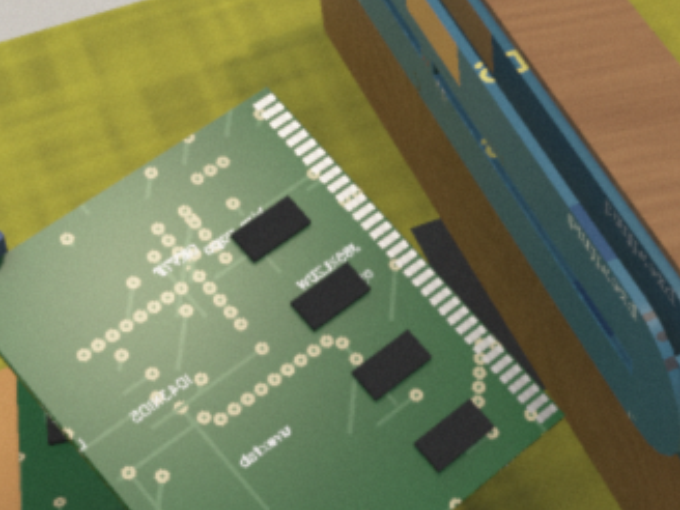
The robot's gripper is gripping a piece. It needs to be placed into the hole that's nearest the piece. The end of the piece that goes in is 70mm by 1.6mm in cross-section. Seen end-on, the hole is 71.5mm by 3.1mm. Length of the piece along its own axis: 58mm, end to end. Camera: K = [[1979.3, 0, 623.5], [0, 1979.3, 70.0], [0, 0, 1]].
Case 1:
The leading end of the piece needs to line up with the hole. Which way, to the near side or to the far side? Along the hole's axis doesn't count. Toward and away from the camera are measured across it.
Near side

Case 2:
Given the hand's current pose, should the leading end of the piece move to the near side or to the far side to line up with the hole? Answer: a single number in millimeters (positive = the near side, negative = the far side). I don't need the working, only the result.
1.8

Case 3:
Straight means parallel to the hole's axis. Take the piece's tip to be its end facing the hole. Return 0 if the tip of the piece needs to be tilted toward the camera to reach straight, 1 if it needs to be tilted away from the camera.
0

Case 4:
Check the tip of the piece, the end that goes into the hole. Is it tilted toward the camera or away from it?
Away from it

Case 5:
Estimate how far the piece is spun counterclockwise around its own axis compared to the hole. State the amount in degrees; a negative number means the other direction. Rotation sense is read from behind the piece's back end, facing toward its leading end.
-21

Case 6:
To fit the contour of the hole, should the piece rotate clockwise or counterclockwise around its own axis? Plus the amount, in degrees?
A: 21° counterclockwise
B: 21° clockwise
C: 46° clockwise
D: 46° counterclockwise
A

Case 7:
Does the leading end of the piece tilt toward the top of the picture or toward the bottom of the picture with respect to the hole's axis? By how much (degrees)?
Up, 14°

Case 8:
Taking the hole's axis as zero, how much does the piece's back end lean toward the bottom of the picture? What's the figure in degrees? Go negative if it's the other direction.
14
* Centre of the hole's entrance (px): (524, 206)
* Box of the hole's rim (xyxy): [431, 61, 631, 374]
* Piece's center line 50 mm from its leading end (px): (144, 442)
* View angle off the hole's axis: 74°
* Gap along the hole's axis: 18.6 mm
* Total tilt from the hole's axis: 18°
